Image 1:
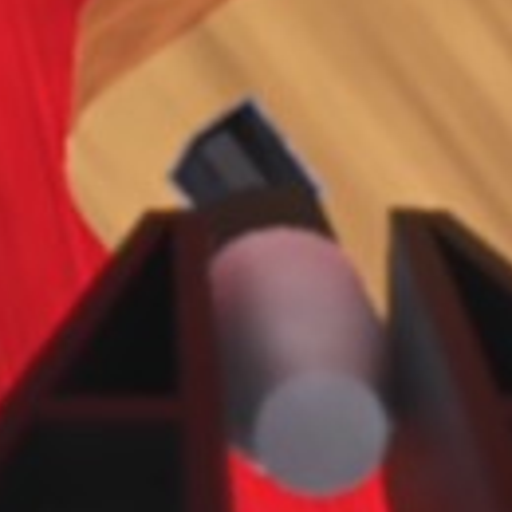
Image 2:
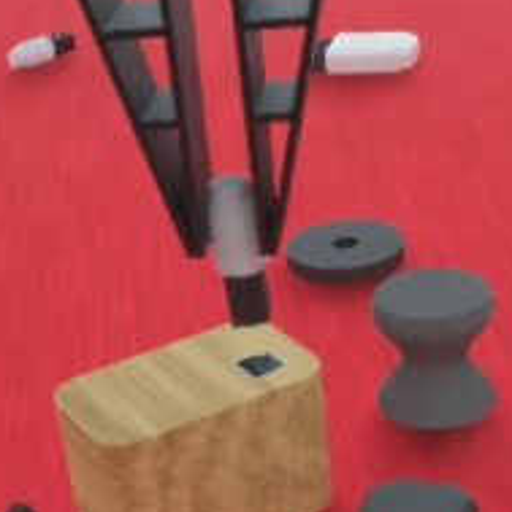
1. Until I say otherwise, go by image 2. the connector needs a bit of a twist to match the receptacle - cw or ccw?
ccw
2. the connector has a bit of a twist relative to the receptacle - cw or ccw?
cw
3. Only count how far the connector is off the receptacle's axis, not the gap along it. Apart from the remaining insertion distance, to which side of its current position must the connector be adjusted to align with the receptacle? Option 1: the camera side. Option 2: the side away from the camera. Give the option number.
1
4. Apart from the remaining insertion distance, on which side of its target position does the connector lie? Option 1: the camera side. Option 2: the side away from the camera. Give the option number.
2
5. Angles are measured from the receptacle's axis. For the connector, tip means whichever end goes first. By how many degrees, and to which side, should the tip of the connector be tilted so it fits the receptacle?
3° to the left
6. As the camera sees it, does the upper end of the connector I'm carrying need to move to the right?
Yes
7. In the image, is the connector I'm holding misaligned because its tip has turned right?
Yes
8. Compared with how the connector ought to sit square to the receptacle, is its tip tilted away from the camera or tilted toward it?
Away from the camera
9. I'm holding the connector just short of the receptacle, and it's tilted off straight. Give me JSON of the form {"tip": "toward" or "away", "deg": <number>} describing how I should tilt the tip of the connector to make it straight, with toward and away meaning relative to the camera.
{"tip": "toward", "deg": 2}
